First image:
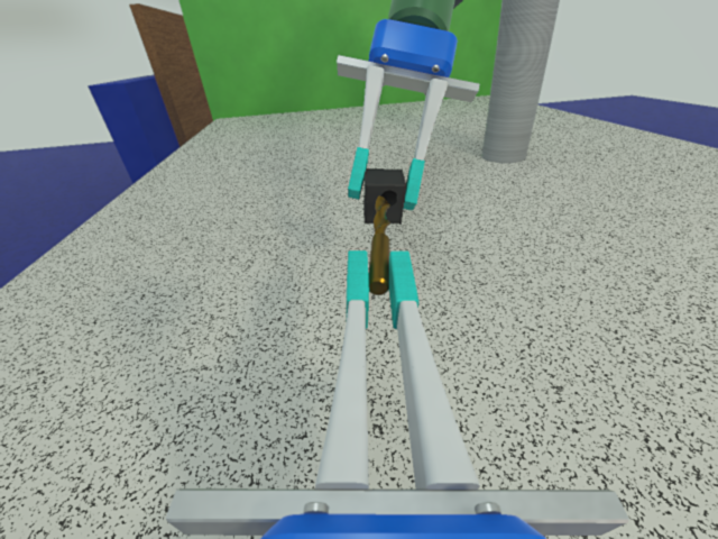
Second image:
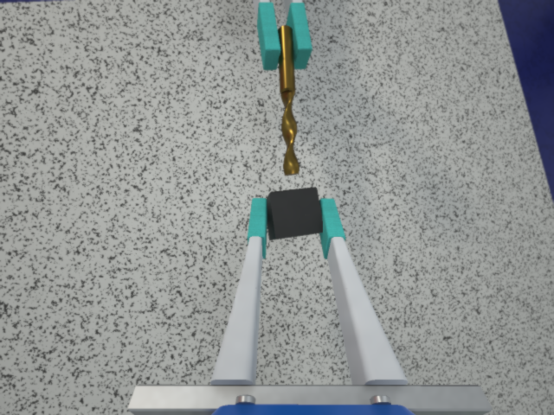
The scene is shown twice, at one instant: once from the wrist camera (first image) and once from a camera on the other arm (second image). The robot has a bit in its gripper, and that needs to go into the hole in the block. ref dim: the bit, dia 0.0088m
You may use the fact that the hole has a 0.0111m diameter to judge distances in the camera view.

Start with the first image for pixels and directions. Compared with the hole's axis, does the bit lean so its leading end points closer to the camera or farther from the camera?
Farther
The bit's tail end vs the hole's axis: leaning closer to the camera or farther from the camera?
Closer
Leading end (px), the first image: (383, 201)
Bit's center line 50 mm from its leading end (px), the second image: (287, 85)
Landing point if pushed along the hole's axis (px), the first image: (382, 194)
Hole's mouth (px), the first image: (389, 198)
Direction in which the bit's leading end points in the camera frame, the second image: [0.04, 1.00, -0.08]
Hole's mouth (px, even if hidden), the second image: (285, 193)
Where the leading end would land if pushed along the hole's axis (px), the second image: (294, 191)
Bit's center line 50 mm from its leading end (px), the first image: (380, 244)
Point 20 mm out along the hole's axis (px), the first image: (391, 215)
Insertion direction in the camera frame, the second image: [0.14, 0.98, -0.14]
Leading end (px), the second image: (291, 174)
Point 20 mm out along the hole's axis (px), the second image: (280, 158)
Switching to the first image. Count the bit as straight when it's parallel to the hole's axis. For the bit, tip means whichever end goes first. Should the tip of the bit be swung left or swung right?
It should be swung left.
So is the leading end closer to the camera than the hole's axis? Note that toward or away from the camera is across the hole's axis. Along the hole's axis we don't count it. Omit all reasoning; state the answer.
Yes
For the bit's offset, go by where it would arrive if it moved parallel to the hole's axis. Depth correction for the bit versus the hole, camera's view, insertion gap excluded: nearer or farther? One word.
farther
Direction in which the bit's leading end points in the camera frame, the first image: [0.08, -0.58, 0.81]
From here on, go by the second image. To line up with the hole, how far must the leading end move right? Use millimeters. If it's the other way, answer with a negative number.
-5
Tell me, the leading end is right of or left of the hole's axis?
Right
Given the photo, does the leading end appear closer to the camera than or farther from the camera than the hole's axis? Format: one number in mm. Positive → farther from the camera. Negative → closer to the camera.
-2
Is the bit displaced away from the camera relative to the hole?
No
